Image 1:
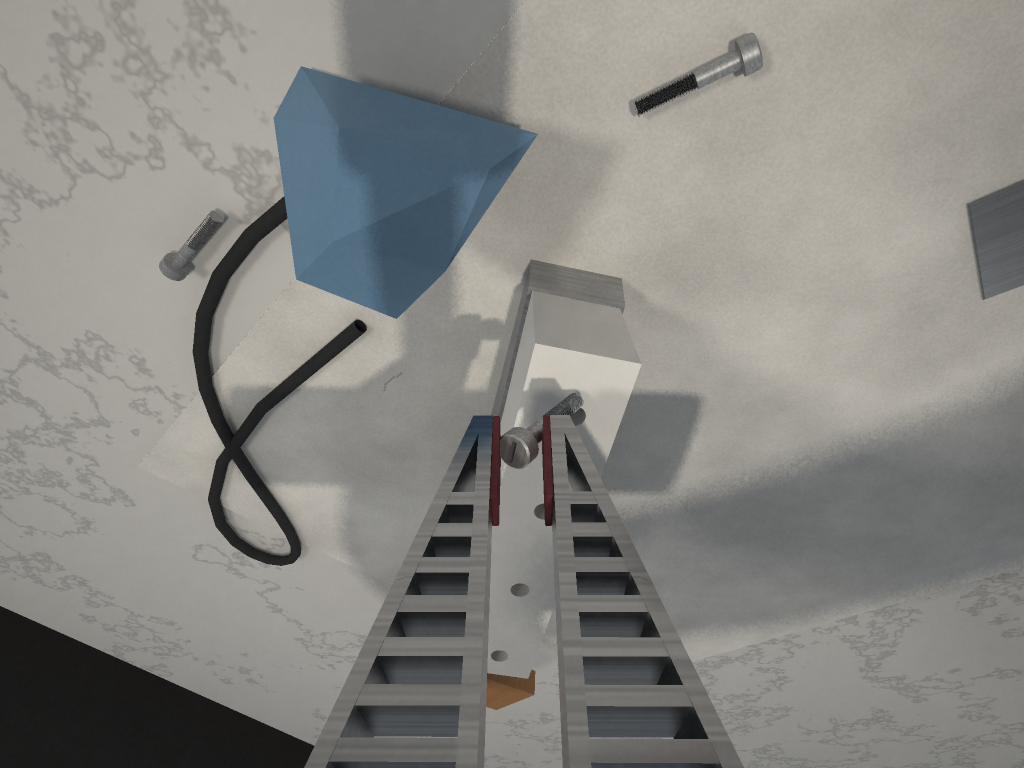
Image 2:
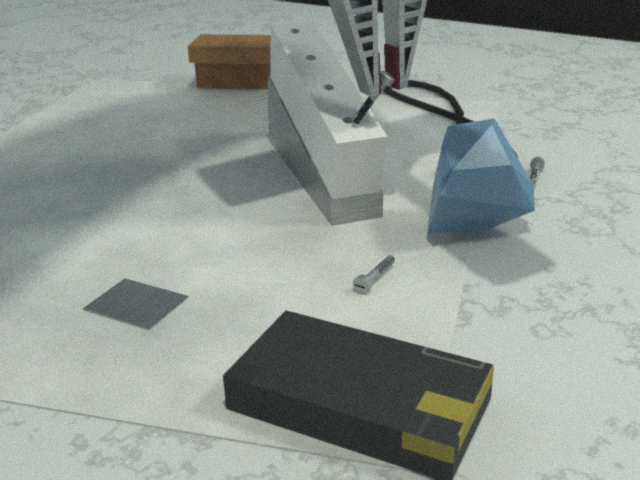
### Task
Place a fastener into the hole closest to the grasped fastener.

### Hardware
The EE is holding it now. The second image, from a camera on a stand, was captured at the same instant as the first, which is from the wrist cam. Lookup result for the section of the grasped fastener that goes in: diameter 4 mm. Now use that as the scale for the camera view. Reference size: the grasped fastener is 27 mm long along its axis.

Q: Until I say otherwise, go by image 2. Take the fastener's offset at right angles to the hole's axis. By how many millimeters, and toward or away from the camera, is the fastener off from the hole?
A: 4.8 mm toward the camera.
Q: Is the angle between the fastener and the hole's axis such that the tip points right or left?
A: Left
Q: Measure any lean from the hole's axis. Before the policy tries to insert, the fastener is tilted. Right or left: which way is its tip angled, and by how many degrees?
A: Left, 29 degrees
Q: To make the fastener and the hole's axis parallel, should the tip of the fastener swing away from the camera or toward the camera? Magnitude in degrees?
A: Away, 16°
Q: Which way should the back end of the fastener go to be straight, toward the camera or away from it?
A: Toward the camera, by 16°.
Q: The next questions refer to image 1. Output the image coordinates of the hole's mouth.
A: (574, 416)
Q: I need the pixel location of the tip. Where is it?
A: (576, 400)
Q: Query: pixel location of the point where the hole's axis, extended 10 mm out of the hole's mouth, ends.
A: (577, 440)
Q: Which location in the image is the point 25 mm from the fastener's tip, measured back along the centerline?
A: (517, 447)
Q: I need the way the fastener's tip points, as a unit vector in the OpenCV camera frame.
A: [0.54, -0.35, 0.76]
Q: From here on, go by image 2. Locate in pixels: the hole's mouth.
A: (348, 120)
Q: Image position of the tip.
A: (355, 122)
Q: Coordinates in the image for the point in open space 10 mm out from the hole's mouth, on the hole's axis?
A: (350, 102)
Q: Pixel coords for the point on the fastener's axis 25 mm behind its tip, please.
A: (385, 78)
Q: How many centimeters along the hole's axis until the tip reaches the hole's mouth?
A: 0.22 cm
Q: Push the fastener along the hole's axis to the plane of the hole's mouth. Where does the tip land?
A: (354, 126)
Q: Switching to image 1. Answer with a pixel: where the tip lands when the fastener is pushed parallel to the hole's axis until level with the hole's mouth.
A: (575, 395)
